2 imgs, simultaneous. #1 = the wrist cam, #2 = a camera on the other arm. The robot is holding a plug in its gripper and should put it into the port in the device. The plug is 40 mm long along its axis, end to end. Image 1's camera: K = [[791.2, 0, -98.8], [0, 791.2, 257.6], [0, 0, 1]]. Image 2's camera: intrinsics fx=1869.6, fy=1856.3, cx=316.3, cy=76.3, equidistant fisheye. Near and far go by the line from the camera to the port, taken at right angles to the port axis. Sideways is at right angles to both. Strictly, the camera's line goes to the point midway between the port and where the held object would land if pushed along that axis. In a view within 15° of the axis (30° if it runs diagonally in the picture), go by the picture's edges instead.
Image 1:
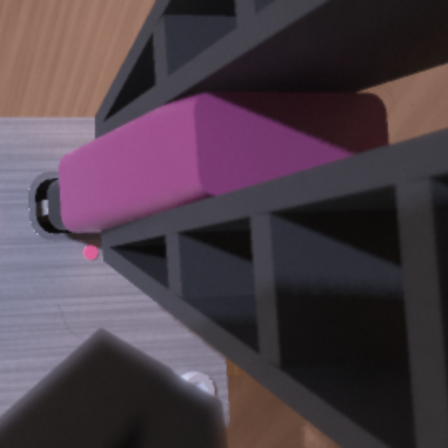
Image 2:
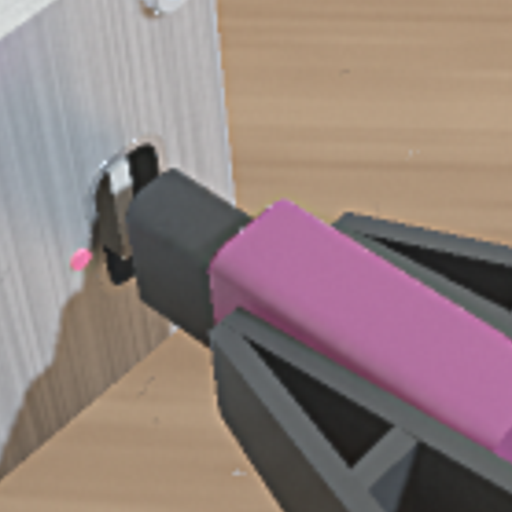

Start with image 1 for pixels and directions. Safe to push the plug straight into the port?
Yes. It's lined up and straight, so guide it straight in.
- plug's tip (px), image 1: [97, 204]
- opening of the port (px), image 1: [87, 205]
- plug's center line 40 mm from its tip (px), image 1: [292, 143]
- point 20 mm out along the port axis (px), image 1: [158, 183]
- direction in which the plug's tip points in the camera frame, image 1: [-0.18, 0.06, 0.98]
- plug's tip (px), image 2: [158, 236]
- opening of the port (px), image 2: [132, 215]
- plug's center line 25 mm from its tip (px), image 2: [374, 380]
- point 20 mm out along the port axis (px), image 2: [298, 328]
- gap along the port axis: 3.6 mm
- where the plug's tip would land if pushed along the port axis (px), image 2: [129, 216]
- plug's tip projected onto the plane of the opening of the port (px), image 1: [86, 207]
